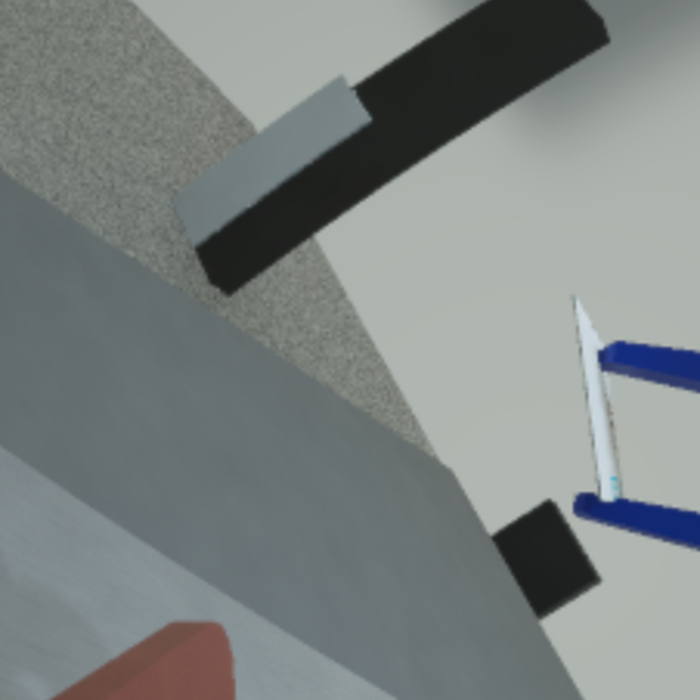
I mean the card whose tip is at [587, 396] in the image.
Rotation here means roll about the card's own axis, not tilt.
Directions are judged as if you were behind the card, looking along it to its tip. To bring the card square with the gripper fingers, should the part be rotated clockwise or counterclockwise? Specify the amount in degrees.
Counterclockwise, 16 degrees

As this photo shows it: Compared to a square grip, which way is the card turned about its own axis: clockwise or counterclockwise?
Counterclockwise
